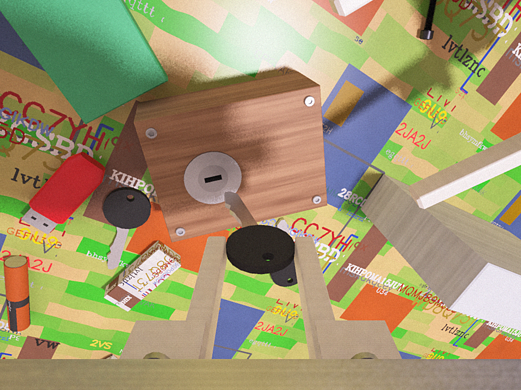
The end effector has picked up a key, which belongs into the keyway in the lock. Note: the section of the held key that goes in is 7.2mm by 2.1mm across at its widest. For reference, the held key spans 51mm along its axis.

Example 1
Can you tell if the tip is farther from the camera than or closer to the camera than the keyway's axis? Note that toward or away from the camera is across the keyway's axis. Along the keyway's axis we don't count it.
Farther
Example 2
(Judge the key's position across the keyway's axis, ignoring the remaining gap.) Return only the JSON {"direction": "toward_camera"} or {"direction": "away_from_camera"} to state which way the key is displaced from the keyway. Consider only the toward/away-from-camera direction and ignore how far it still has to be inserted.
{"direction": "away_from_camera"}
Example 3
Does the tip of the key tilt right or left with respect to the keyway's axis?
Left
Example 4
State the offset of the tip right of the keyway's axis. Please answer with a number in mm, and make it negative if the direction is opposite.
4.1
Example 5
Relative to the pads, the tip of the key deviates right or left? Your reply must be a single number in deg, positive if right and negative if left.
-21
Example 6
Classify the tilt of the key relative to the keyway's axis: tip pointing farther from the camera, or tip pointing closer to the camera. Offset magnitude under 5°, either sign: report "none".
none
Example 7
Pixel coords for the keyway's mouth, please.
[213, 178]
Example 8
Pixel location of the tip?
[227, 193]
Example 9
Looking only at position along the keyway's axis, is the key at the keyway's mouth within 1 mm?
No
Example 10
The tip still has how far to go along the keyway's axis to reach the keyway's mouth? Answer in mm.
9.2 mm
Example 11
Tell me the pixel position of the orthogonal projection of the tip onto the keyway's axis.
[215, 188]
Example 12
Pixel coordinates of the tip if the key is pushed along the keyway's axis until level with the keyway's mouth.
[224, 184]
